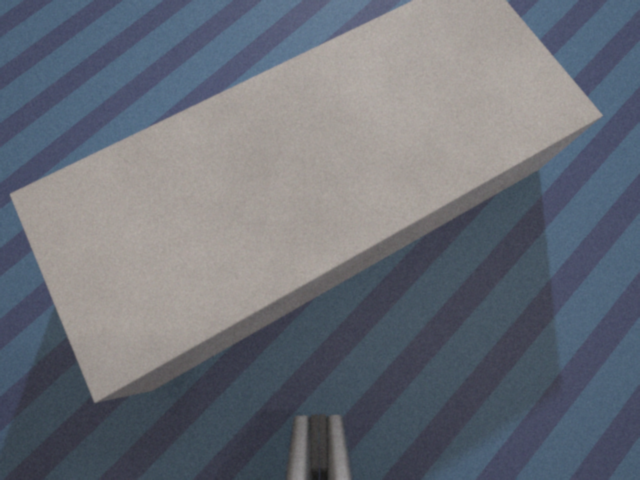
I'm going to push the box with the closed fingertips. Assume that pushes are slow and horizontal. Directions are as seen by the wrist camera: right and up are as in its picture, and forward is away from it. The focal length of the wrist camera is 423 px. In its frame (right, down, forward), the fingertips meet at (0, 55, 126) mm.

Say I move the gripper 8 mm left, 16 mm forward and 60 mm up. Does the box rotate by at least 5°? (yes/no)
yes

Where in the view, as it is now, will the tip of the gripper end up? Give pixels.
(293, 224)

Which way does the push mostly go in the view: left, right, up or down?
up

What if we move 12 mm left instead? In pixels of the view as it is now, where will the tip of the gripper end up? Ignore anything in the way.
(279, 423)

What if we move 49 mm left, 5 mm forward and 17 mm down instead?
(158, 471)

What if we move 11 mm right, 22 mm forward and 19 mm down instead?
(349, 449)

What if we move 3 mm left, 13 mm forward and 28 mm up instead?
(309, 319)

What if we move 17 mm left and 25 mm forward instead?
(271, 393)

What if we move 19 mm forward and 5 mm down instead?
(318, 412)

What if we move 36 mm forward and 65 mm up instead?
(319, 211)
